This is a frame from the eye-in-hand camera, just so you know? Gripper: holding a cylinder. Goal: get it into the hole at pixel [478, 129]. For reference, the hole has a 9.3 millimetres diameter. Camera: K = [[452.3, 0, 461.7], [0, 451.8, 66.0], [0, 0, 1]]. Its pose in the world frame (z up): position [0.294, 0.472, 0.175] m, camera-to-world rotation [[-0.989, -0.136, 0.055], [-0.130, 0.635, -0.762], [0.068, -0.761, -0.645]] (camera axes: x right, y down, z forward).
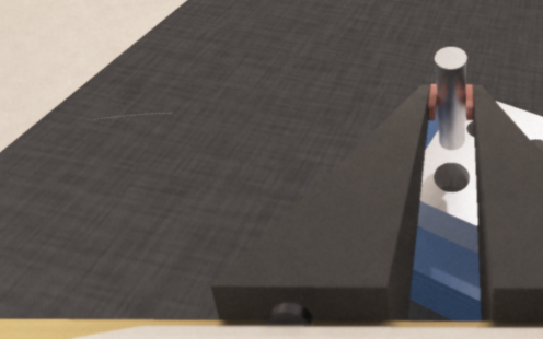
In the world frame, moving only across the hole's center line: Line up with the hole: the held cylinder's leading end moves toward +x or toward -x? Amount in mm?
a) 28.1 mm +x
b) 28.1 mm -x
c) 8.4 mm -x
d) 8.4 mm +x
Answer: c
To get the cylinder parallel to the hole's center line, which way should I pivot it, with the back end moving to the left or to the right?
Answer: right
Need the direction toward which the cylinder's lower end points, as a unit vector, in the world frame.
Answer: [-0.05, -0.08, -1.00]
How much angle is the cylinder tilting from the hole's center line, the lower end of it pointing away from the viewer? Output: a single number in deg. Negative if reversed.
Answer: 4.2
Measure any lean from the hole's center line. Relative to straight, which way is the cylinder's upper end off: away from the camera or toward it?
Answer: Its upper end is off toward the camera.
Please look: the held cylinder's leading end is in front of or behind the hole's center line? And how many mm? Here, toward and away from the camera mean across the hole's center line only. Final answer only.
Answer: 18.7 mm in front
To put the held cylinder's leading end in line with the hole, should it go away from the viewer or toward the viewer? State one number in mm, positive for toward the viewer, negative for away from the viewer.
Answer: -18.7
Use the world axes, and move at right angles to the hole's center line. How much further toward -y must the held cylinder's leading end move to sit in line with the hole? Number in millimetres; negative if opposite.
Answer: 19.1
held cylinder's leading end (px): [451, 139]
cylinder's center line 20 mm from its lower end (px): [451, 100]
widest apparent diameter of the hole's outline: 23 px
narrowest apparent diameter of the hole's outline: 17 px
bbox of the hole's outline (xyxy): [466, 120, 489, 138]
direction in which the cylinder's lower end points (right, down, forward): [-0.01, 0.72, 0.70]
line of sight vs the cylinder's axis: 36.6°
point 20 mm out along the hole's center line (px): [483, 92]
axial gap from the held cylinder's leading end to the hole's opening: 14.0 mm
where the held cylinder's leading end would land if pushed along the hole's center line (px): [449, 164]
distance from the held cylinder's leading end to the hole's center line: 20.8 mm
